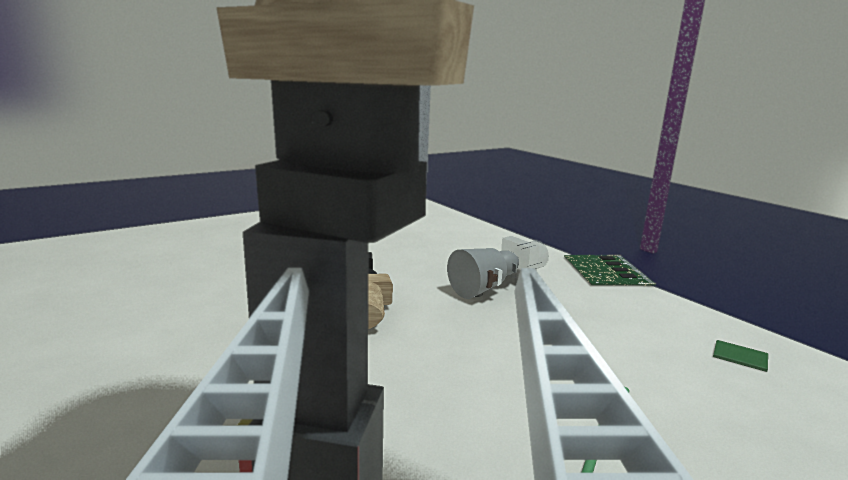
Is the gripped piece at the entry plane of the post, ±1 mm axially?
yes
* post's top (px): (308, 225)
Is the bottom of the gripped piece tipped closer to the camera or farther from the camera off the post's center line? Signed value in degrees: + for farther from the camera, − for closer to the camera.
-0.5
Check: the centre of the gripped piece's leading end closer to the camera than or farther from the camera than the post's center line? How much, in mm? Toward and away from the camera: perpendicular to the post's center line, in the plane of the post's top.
farther, 3.2 mm
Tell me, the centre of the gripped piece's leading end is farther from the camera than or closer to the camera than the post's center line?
farther
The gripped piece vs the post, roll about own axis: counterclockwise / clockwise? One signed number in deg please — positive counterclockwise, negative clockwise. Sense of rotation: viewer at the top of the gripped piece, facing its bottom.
-16.5
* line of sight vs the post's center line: 72.8°
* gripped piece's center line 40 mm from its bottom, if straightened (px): (343, 45)
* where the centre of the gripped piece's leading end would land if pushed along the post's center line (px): (344, 220)
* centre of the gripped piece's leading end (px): (344, 218)
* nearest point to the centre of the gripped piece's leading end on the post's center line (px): (308, 223)
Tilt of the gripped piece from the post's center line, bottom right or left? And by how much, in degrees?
right, 1.1°
